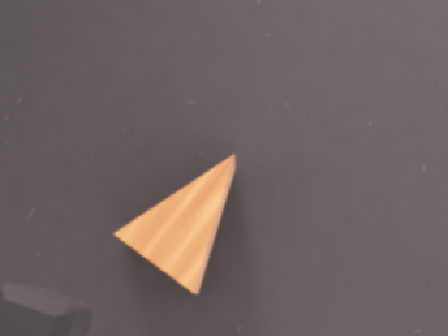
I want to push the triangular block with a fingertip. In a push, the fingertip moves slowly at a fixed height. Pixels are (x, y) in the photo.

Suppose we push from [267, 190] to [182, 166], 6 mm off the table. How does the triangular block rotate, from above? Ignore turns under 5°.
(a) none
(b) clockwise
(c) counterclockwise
c
